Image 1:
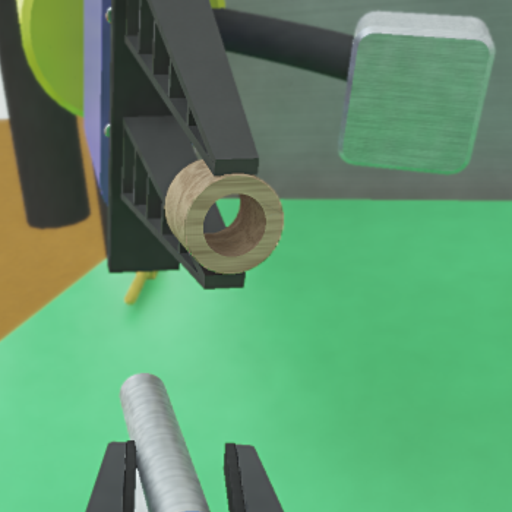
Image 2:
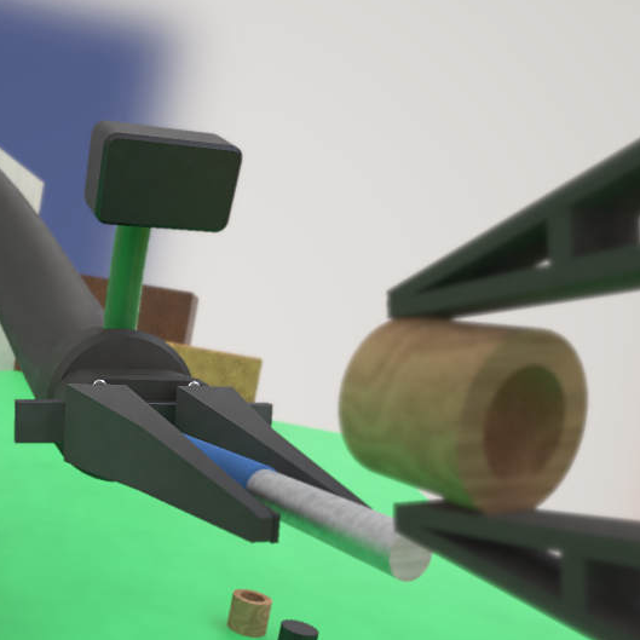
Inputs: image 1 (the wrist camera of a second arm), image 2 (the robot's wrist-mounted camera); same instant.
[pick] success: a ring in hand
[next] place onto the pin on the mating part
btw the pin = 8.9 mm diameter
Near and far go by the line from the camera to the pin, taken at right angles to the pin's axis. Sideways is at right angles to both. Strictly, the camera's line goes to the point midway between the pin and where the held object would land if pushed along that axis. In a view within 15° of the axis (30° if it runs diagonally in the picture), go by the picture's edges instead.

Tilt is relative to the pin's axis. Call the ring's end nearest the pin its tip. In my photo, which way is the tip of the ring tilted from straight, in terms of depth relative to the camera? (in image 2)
Toward the camera
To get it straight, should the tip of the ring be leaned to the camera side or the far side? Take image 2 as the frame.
Lean it 3° to the far side.
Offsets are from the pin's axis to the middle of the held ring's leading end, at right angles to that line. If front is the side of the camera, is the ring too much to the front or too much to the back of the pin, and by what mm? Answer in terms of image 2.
Too much to the front, 27 mm.
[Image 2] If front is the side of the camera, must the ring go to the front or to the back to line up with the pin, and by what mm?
To the back, 27 mm.
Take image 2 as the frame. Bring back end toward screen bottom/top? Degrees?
Toward screen top, 2°
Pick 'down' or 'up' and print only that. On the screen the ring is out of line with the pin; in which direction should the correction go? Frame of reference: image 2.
down
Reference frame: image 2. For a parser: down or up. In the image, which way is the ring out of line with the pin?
up
